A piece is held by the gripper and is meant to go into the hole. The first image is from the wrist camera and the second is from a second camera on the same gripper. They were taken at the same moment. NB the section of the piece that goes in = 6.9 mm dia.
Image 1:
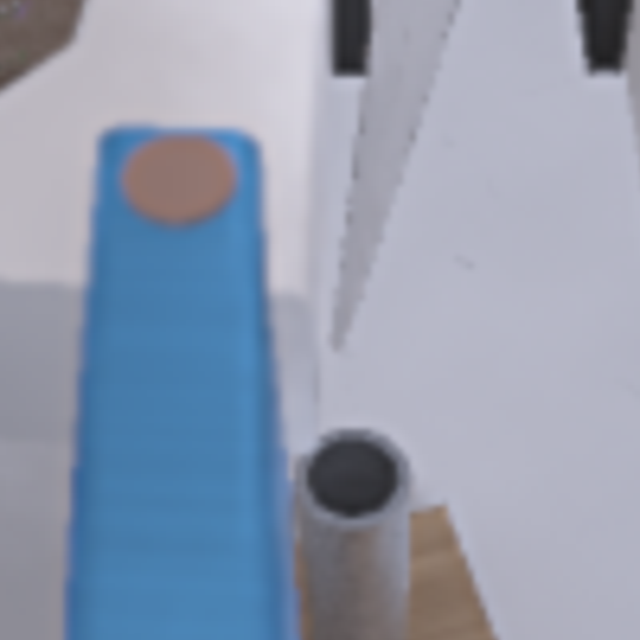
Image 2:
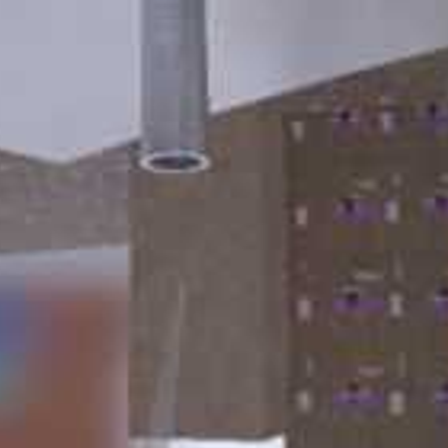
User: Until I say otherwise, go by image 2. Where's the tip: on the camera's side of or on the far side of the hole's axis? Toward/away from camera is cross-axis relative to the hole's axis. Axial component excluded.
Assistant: far side
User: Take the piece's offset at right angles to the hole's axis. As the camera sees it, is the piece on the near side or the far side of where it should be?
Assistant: the far side
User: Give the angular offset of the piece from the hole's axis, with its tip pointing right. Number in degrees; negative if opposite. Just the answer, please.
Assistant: 8
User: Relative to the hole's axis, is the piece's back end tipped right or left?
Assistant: left
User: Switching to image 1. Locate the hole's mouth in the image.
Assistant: (352, 477)
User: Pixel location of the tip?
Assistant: (336, 345)
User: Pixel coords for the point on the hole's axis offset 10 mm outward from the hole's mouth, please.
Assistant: (351, 433)
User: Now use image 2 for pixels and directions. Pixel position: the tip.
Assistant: (182, 280)
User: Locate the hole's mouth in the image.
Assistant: (175, 162)
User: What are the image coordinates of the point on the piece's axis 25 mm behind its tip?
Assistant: (161, 415)
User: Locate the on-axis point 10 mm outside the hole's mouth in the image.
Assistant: (175, 215)
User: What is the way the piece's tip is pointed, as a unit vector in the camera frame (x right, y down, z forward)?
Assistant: [0.15, -0.99, 0.05]
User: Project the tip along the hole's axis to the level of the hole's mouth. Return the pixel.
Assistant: (181, 168)
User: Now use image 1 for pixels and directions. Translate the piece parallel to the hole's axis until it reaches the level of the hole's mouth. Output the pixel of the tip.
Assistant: (341, 447)
